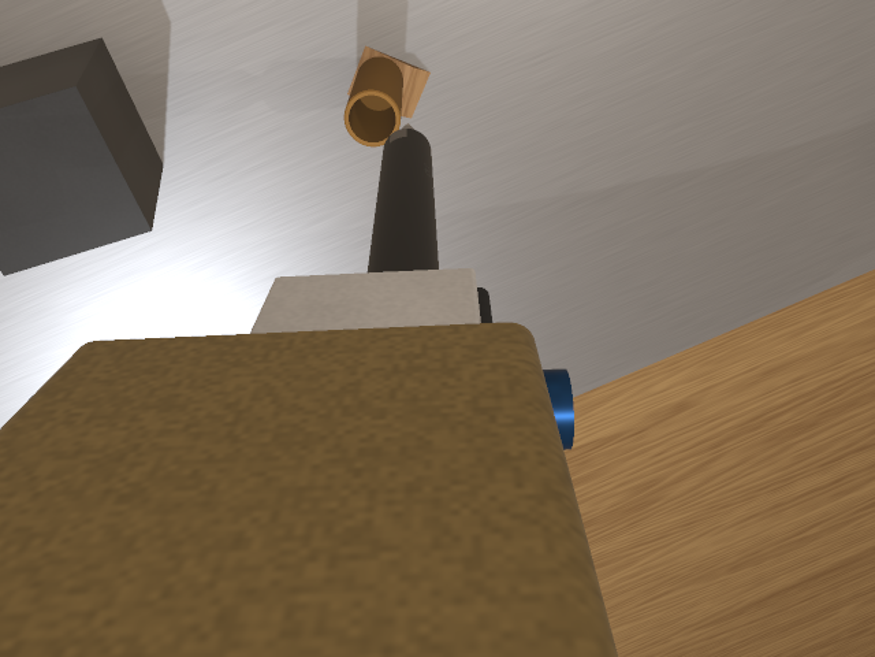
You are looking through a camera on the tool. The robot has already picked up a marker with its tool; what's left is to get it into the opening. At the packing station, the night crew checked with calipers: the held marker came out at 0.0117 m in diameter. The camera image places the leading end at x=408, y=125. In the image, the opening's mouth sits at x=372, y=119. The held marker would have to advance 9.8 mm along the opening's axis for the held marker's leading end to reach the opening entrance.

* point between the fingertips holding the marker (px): x=386, y=388
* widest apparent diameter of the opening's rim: 48 px
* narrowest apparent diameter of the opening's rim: 46 px
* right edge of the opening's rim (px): x=395, y=119
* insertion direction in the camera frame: [-0.03, -0.50, 0.87]
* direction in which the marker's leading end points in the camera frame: [-0.03, -0.50, 0.87]
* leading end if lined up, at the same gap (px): x=370, y=128
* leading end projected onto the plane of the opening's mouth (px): x=408, y=116
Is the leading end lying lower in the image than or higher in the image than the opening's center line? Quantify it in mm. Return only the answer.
0.7 mm higher
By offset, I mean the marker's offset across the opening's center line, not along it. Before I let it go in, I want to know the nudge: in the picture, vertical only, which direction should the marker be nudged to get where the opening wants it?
Down
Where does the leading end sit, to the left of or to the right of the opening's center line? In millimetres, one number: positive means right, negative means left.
10.2
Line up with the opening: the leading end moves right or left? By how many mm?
10.2 mm left
